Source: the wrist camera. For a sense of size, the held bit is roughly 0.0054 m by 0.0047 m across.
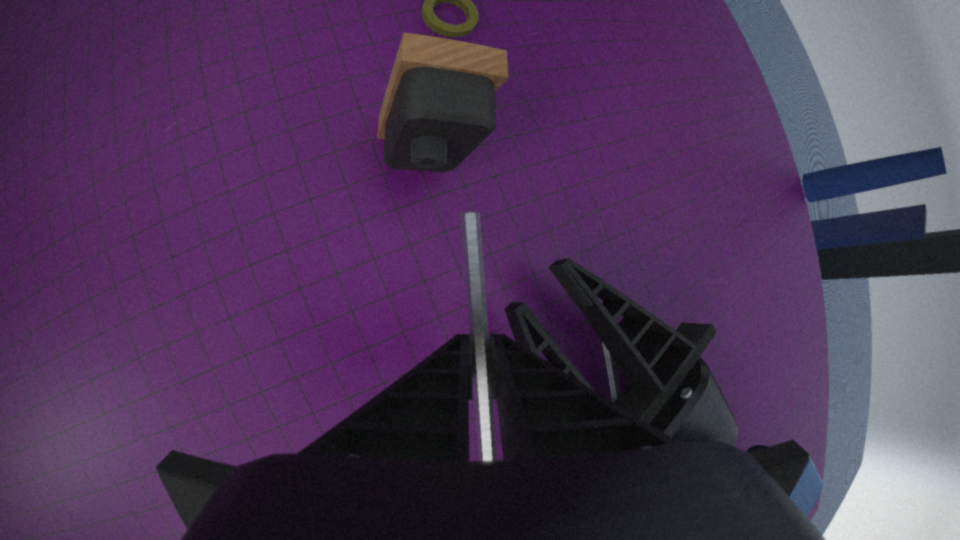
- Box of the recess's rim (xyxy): [418, 159, 438, 165]

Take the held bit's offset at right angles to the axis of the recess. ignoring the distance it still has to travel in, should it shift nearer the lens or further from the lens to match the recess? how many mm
further from the lens, 5 mm

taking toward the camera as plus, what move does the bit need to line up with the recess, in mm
-5 mm

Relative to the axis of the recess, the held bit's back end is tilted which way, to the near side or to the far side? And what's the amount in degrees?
Far side, 8°
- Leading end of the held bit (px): [469, 211]

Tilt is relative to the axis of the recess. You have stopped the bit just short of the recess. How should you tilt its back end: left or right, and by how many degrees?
Left, 5°

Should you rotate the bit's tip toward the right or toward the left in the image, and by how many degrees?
Toward the right, 5°

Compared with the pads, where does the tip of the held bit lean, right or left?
Left
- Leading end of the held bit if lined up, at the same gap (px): [427, 215]
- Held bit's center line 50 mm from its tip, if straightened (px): [470, 394]
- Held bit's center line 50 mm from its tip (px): [482, 385]
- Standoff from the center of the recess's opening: 16 mm
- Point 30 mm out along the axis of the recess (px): [427, 264]
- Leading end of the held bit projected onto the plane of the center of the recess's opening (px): [469, 157]
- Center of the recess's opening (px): [428, 162]
